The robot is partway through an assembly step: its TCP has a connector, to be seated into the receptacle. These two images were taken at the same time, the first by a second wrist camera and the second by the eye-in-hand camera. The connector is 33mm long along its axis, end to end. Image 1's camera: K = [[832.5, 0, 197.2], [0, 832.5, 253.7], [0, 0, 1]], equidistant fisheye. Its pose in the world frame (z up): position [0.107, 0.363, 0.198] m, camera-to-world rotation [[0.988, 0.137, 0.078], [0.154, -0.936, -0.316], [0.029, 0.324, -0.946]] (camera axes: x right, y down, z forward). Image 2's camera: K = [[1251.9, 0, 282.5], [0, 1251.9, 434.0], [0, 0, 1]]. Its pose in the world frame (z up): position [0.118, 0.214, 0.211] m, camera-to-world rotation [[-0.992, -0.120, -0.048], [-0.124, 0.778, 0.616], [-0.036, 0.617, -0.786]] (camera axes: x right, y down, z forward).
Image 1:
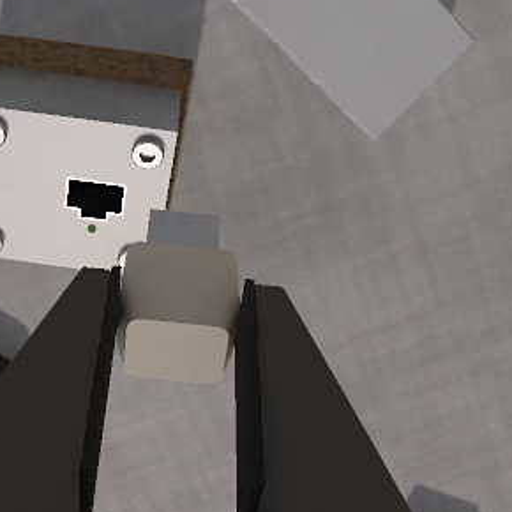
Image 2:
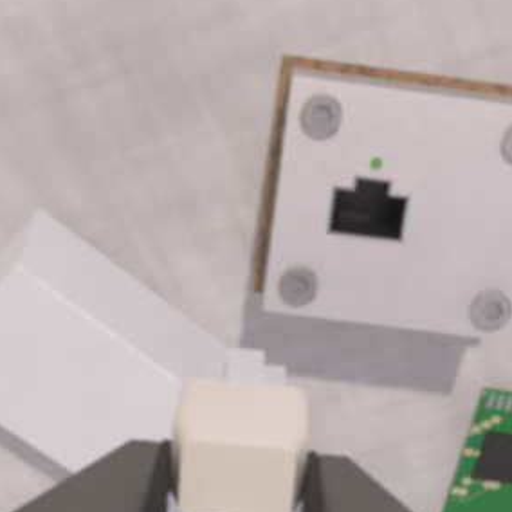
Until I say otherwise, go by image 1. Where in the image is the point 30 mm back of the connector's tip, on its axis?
[176, 338]
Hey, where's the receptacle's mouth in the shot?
[95, 196]
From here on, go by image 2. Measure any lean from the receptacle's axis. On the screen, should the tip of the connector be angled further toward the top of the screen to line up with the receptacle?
No
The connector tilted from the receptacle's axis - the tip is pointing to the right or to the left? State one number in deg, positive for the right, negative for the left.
0
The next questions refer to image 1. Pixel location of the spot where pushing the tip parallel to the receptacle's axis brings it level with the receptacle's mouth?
[188, 126]
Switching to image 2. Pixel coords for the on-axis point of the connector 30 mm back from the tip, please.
[237, 472]
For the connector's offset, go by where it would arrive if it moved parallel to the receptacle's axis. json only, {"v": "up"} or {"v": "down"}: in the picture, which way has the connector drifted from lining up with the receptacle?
{"v": "down"}
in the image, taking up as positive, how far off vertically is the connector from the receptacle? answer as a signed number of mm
-18.2 mm
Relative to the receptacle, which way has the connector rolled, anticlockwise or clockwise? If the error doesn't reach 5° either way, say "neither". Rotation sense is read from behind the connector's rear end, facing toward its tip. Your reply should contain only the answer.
neither
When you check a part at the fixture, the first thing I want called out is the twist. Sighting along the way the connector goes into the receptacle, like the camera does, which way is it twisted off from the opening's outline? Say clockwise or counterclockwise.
counterclockwise
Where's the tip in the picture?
[244, 383]
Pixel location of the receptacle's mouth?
[368, 214]
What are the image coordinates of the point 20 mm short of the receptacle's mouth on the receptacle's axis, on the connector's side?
[377, 237]
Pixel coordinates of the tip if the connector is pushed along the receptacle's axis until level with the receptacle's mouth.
[249, 319]
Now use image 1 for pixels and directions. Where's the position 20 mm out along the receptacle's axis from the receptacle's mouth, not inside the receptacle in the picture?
[83, 250]
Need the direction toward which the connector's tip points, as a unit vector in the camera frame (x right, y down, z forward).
[0.02, -0.54, 0.84]
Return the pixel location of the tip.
[182, 228]
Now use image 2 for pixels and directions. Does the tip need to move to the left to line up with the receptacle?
No
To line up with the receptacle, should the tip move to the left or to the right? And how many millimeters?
Right, 20.3 mm
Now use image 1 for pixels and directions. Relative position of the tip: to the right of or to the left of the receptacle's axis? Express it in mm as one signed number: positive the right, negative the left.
+17.5
